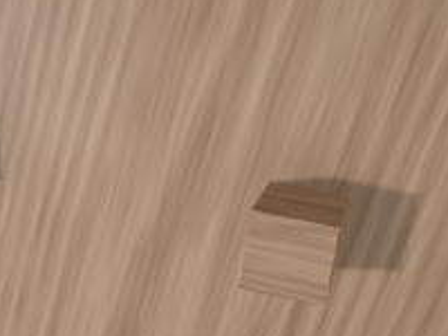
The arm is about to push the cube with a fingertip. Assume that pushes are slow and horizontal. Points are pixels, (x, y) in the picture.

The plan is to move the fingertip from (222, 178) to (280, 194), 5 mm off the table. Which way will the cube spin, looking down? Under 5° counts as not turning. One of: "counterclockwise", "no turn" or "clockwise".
clockwise
